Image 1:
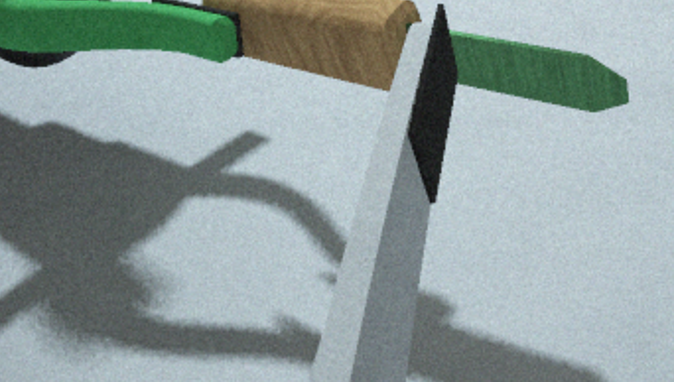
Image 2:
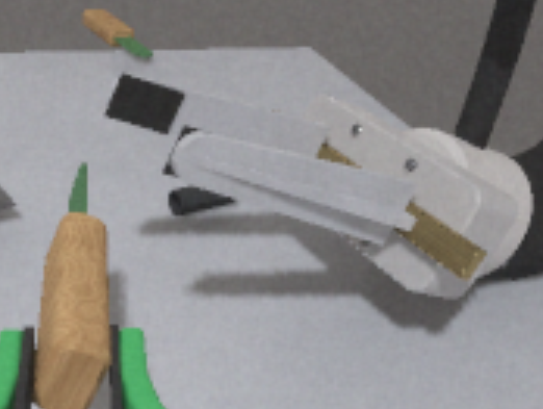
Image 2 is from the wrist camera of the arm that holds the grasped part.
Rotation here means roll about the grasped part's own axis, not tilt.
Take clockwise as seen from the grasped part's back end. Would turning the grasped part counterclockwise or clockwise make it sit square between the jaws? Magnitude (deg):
Counterclockwise, 21°
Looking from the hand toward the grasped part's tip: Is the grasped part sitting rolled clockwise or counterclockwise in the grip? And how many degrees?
Clockwise, 21°
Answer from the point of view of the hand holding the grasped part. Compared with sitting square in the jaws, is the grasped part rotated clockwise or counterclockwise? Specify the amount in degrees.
Clockwise, 21°
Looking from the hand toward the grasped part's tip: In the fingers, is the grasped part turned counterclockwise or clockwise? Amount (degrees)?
Clockwise, 21°
